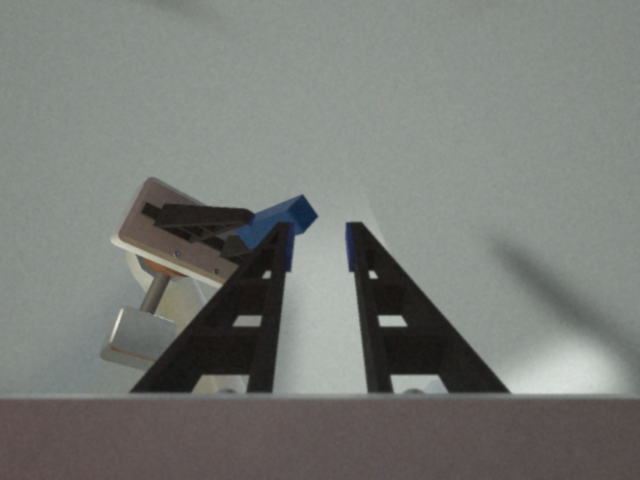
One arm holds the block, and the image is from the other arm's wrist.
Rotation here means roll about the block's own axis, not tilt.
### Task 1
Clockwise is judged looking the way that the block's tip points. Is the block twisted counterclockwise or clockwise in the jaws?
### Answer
Counterclockwise
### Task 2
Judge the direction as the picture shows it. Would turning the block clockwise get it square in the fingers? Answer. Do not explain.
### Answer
No
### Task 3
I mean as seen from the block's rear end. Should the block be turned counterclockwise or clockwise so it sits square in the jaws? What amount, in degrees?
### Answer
Clockwise, 25°
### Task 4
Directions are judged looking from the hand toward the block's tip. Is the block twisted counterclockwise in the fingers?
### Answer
Yes
